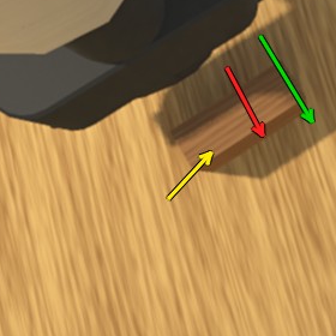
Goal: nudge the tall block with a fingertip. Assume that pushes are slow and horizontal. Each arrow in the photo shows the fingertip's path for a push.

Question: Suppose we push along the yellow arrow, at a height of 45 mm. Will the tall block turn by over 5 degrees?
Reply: No
